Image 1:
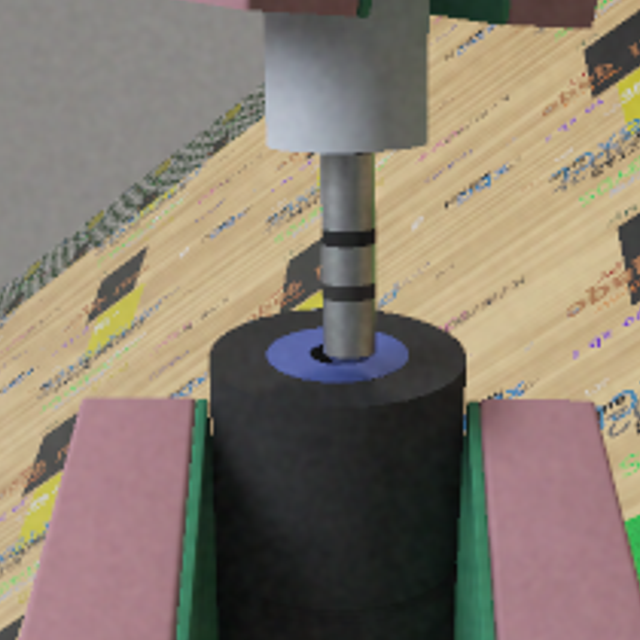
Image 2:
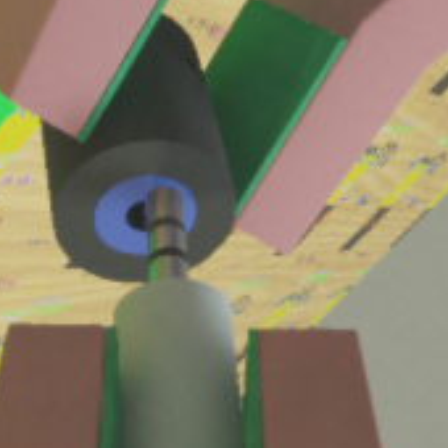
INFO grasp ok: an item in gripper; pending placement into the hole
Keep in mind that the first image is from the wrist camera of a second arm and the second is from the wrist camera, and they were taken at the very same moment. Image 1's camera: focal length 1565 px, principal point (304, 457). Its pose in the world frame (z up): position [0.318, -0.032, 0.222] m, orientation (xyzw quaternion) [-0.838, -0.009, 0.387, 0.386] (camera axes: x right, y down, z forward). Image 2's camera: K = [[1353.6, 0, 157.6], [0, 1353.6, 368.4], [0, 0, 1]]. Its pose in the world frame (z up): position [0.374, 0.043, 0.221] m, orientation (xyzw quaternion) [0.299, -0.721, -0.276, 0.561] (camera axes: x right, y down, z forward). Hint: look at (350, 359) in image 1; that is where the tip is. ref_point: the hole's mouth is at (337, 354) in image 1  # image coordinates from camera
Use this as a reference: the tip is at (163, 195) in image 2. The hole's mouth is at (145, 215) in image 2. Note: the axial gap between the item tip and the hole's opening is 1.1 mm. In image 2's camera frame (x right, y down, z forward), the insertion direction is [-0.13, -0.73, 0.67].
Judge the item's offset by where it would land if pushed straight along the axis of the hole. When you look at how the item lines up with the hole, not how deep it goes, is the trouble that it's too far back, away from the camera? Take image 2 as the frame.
No
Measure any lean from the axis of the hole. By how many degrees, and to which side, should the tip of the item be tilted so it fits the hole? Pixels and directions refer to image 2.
6° to the left
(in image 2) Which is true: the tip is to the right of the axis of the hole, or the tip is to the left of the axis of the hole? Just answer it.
right
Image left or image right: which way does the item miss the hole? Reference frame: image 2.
Image right
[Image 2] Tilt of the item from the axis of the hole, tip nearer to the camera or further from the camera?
nearer
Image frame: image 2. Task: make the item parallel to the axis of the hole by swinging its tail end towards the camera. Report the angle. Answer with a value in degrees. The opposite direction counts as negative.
7
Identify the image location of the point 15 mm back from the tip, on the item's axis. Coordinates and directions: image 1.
(347, 127)
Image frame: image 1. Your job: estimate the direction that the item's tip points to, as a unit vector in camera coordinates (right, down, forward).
[0.02, 0.95, 0.30]
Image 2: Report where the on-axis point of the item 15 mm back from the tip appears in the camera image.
(172, 324)
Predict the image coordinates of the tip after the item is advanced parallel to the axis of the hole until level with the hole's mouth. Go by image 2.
(161, 187)
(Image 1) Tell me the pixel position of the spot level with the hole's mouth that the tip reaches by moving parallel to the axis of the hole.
(349, 374)
